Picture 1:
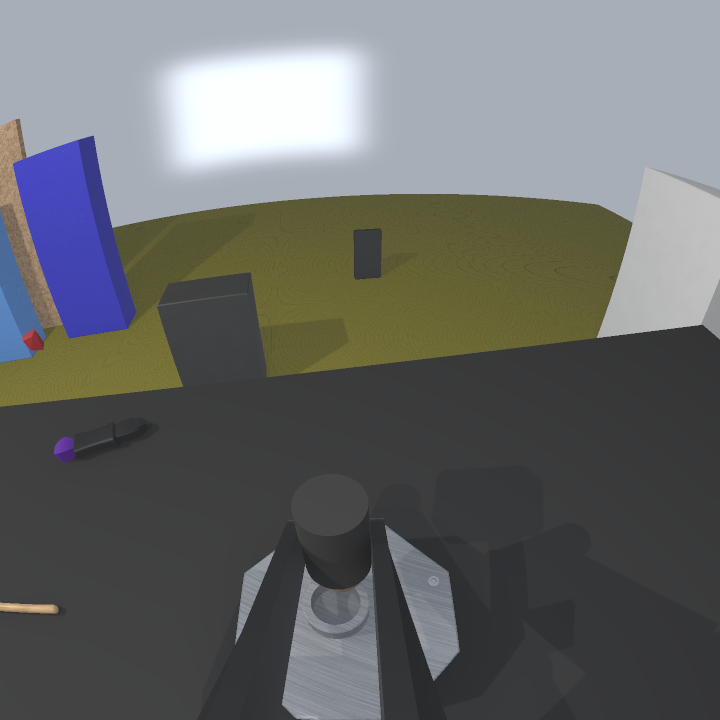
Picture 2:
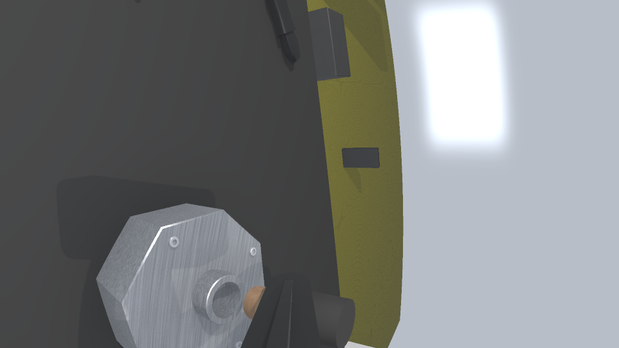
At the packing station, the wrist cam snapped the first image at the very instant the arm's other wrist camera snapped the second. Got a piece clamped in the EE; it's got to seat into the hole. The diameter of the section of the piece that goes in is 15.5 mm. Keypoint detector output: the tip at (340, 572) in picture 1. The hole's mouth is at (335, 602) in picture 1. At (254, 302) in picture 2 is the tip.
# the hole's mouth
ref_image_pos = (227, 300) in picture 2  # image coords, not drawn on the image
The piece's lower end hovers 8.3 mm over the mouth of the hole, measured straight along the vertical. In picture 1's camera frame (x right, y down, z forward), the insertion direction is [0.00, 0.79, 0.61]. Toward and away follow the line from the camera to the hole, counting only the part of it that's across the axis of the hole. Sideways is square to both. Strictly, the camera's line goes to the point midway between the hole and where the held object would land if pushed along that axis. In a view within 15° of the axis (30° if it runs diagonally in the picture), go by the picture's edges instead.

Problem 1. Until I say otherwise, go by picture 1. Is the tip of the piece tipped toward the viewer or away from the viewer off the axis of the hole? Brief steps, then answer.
Tip at (340, 572)
30 mm back along its center line: (333, 528)
If it were straight, that would be at (336, 534)
The difference has a component of 5.9 px away from the viewer
At about 3.1 px/mm, that's 5.9 / 3.1 = 1.9 mm
Its rear end leans asin(1.9 / 30) = 4° that way, so its tip points toward the viewer
Answer: toward
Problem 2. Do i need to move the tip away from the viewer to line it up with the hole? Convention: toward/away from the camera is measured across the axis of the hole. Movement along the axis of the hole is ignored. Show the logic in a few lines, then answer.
Picture 1: tip at (340, 572), hole at (335, 602)
Picture 2: tip at (254, 302), hole at (227, 300)
Let g be the gap along the axis, d the offset away from picture 1's camera, and s the offset to the right in picture 1
s ≈ 3.2 mm
In picture 1 it looks 9.9 mm out along the axis: 0.3 g + 0.95 d - 0.04 s = 9.9
In picture 2 it looks 11.2 mm out along the axis: 0.75 g + 0.43 d + 0.51 s = 11.2
Solving: g = 8.2 mm, d = 8.0 mm
Answer: no
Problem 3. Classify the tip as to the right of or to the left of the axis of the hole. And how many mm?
right, 3.2 mm
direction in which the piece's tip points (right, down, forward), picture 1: [0.03, 0.83, 0.56]
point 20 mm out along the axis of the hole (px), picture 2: (262, 314)
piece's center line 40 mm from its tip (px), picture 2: (339, 322)
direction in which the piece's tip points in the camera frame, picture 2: [-0.89, 0.01, 0.46]
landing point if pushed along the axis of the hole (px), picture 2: (240, 296)
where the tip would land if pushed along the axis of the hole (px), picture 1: (341, 580)
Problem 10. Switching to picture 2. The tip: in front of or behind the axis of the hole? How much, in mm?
behind, 7.6 mm
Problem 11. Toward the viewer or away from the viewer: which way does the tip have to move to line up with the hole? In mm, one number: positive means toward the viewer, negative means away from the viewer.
7.6
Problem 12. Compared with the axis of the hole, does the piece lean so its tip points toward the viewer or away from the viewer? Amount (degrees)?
toward, 2 degrees
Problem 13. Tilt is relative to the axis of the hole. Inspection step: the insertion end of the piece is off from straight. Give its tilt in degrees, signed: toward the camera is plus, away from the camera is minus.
2°
